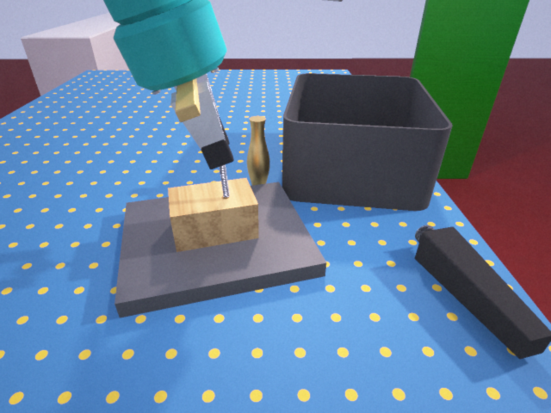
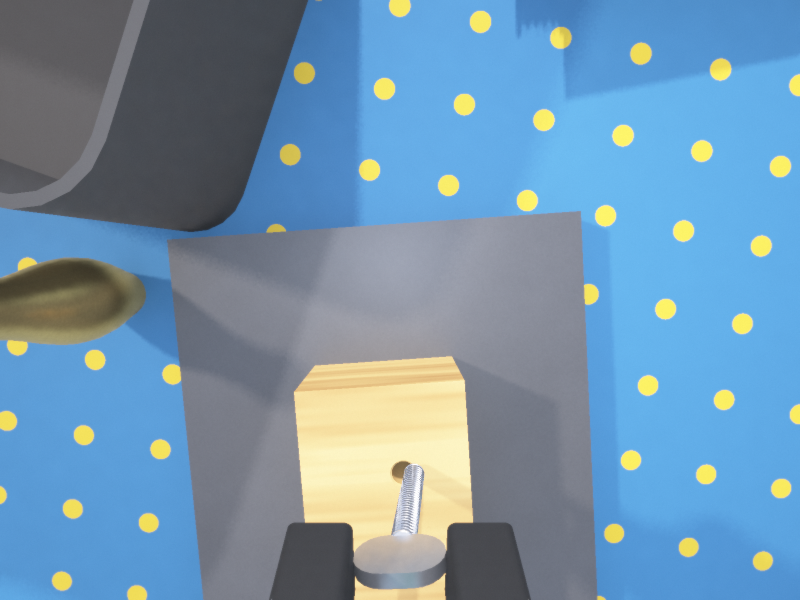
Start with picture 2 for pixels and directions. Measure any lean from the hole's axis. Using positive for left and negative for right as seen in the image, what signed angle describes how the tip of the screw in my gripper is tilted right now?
-6°
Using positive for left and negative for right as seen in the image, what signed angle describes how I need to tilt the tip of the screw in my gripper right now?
6°
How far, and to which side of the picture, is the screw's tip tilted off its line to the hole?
6° to the right
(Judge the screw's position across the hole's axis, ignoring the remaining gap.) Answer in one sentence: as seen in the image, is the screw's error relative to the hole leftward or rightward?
Its error is rightward.
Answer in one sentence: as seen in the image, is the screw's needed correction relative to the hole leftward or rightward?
Its needed correction is leftward.
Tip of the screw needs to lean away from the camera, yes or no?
Yes
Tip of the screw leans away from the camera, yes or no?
No
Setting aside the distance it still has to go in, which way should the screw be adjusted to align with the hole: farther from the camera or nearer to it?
Farther
